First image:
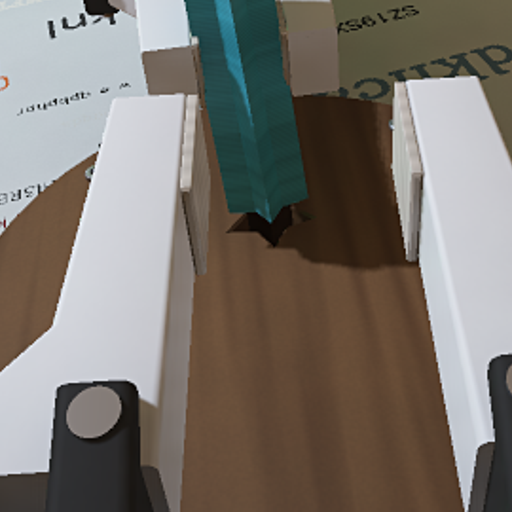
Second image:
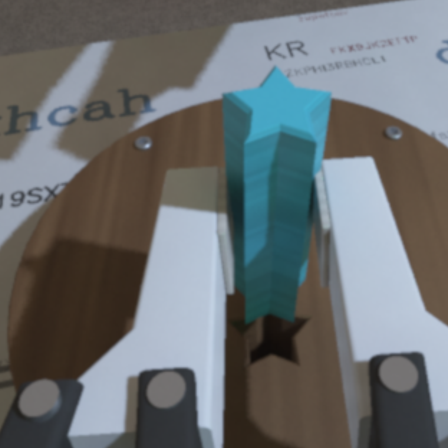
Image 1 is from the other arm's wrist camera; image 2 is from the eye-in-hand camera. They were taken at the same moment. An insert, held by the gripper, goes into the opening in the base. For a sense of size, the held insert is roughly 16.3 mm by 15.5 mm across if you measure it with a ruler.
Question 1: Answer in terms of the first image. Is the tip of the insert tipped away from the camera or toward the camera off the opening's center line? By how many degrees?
Toward, 6.4 deg

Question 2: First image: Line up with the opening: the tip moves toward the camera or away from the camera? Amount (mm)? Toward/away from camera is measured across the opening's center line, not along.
Away, 4.4 mm

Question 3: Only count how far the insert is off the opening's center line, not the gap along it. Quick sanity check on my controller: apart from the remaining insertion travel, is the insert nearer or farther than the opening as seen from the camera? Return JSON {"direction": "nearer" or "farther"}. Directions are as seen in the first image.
{"direction": "nearer"}

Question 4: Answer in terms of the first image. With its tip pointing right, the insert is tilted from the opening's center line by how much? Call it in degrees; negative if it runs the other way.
2.1

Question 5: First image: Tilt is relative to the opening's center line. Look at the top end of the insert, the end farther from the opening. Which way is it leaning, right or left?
Left

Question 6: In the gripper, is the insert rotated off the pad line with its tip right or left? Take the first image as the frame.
Right
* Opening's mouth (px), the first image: (269, 214)
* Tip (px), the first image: (268, 200)
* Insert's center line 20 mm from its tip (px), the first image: (252, 118)
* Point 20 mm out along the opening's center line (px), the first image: (259, 141)
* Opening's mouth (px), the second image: (269, 331)
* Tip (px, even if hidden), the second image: (268, 293)
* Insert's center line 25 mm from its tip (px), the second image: (271, 233)
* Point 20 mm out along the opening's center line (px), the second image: (268, 279)
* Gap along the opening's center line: 7.9 mm
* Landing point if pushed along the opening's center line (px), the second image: (268, 313)
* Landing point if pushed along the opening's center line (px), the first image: (272, 229)
